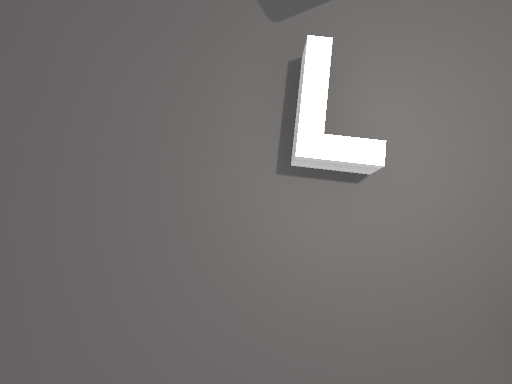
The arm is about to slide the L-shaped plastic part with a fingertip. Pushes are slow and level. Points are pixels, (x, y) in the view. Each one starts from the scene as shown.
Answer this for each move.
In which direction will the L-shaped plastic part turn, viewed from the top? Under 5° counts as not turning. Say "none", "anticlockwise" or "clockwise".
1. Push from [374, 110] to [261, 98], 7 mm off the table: anticlockwise
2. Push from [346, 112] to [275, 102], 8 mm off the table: anticlockwise
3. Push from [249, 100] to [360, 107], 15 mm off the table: clockwise
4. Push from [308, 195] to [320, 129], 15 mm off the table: none
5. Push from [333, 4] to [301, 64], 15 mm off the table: anticlockwise
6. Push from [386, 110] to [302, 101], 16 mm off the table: anticlockwise
